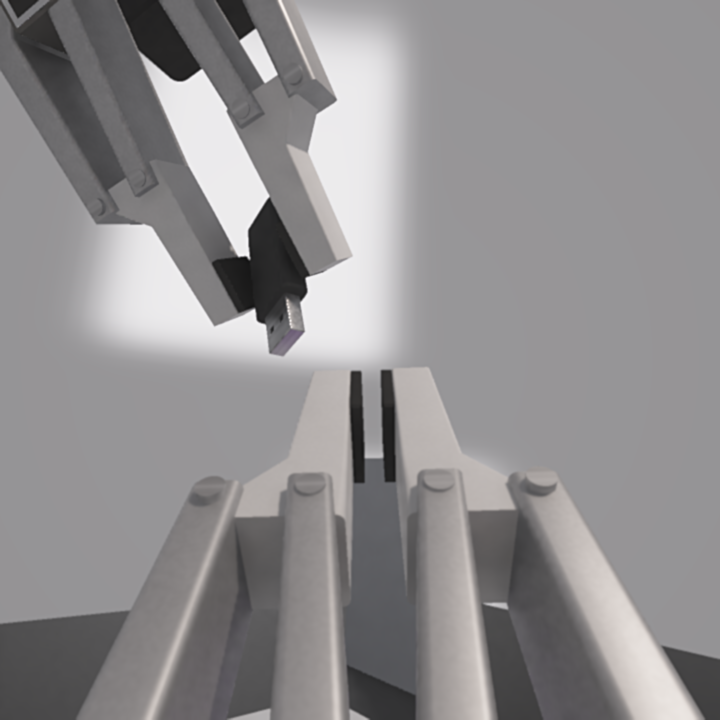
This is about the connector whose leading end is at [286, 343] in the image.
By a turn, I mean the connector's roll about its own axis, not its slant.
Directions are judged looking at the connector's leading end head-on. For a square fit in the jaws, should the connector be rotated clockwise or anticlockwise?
clockwise
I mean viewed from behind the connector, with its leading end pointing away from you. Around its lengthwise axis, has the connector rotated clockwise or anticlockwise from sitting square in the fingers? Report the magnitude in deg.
27.8° clockwise
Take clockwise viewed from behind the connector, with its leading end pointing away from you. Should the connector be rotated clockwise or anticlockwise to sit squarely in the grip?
anticlockwise
